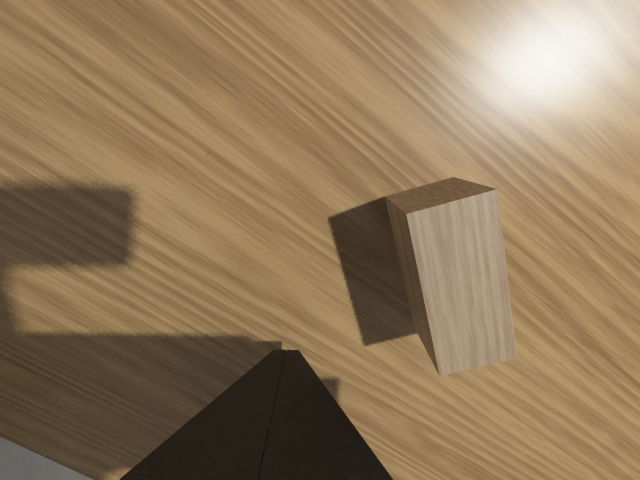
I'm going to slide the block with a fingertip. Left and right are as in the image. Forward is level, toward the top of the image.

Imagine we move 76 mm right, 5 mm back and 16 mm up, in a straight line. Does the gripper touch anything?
No.

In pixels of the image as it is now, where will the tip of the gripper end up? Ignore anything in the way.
(512, 400)

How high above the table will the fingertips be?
25 mm
